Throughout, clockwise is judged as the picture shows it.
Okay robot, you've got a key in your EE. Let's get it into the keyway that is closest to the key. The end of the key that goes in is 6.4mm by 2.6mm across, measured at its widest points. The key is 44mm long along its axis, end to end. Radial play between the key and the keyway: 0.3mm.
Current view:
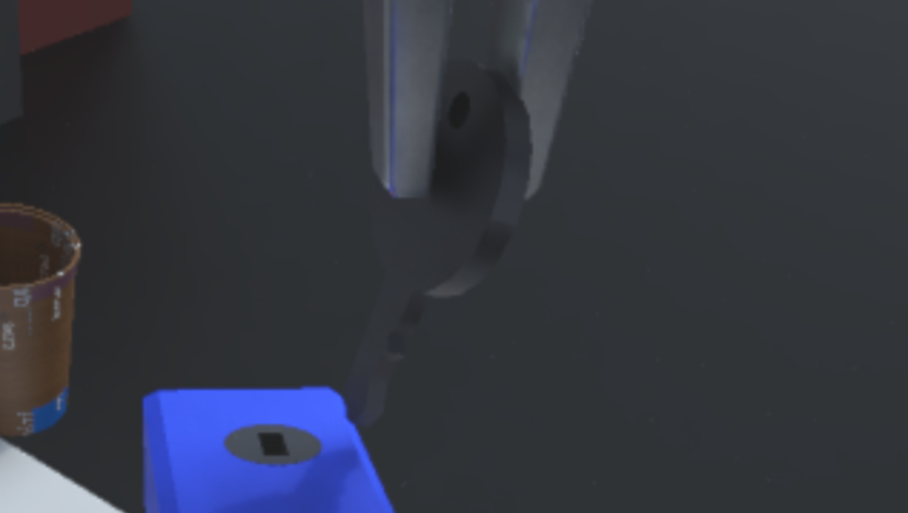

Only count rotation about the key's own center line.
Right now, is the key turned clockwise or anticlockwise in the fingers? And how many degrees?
anticlockwise, 16 deg
